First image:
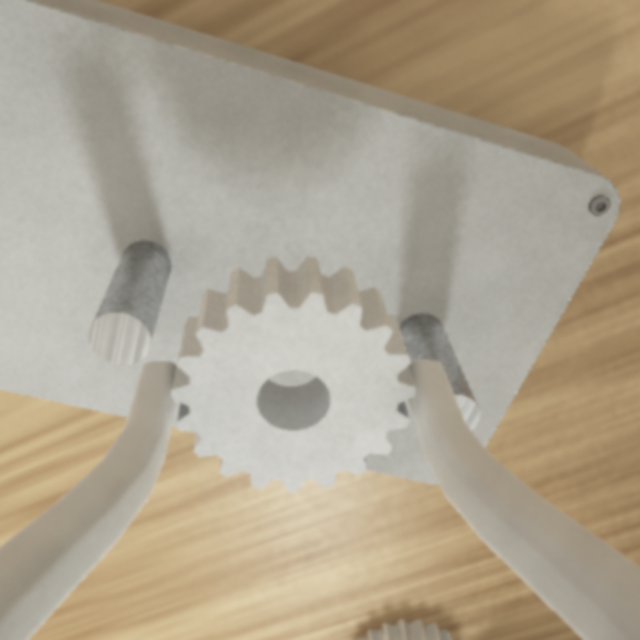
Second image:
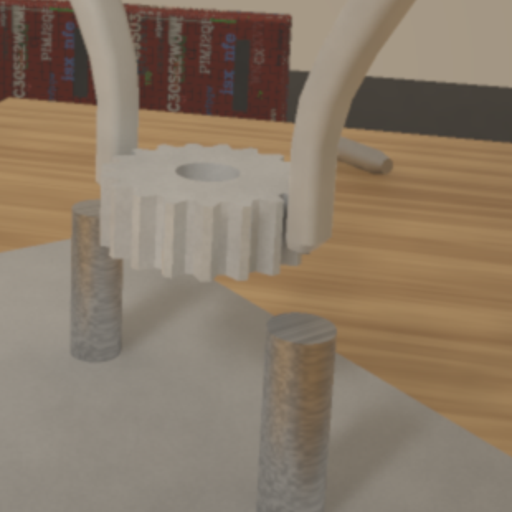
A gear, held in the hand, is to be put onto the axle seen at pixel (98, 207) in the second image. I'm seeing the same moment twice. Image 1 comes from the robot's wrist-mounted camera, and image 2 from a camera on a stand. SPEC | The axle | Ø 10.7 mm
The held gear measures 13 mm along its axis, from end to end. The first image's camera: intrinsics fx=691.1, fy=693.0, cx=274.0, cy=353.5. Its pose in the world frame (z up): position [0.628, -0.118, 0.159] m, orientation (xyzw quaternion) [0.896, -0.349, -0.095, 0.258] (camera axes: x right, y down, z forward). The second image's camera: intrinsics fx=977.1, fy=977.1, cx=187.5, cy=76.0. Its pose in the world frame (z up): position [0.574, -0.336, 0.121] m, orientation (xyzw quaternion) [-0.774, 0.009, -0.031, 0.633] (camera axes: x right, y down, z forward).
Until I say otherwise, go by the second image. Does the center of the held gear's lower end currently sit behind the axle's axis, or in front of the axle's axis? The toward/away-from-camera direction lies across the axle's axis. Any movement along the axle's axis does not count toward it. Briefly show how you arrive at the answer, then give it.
The second image: leading end at (205,239), axle at (98,207)
The first image: leading end at (291,358), axle at (119,339)
Let g be the gap along the axis, d the offset away from the second image's camera, and s the offset to the right in the second image
s ≈ 20.7 mm
In the second image it looks -5.5 mm out along the axis: 0.94 g + 0.33 d - 0.02 s = -5.5
In the first image it looks 28.5 mm across the axis (right is positive): -0.9 d + 0.44 s = 28.5
Solving: g = 2.2 mm, d = -21.5 mm
Answer: in front
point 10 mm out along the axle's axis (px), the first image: (108,371)
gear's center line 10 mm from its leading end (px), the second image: (207,186)
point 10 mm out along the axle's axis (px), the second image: (99,160)
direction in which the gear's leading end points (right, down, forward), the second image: [-0.04, 0.98, 0.20]
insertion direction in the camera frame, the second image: [-0.04, 0.98, 0.20]
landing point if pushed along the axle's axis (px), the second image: (204,249)
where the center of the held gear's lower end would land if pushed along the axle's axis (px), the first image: (290,352)
